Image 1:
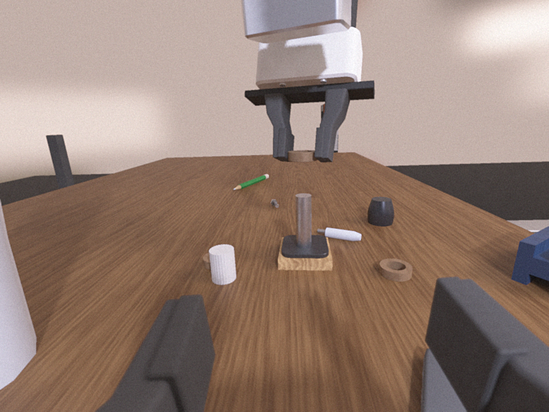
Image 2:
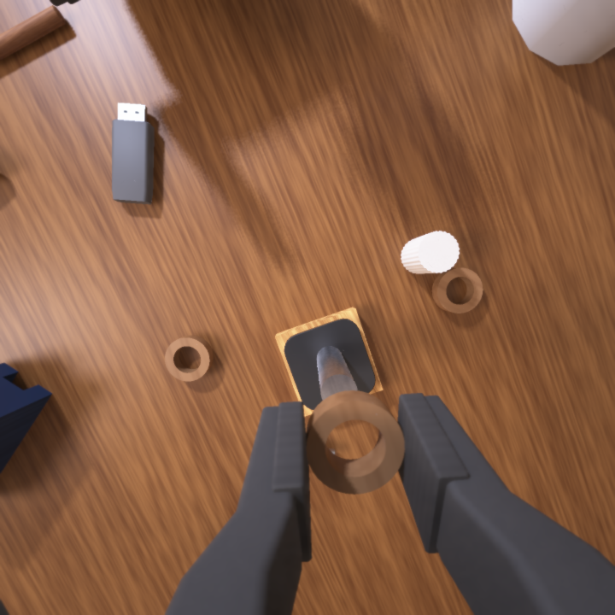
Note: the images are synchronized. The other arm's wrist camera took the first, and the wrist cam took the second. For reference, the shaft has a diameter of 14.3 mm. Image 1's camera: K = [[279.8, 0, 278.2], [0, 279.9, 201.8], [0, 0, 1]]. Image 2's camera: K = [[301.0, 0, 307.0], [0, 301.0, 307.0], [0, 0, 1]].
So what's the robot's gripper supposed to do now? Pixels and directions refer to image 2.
It's lined up and straight, so guide it straight on.
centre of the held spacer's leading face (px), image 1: [302, 160]
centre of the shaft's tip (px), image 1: [303, 195]
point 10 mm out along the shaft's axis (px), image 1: [303, 184]
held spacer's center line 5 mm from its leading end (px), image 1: [302, 154]
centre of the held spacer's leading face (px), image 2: [351, 433]
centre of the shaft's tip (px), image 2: [339, 392]
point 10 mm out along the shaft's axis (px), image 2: [342, 402]
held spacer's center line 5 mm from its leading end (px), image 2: [353, 443]
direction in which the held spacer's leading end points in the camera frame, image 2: [0.00, -0.11, 0.99]
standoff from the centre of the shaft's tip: 31 mm
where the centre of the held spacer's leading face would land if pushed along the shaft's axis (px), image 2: [339, 391]
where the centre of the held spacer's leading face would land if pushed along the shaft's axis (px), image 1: [303, 195]

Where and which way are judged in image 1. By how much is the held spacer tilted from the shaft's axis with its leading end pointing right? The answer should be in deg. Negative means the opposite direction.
0
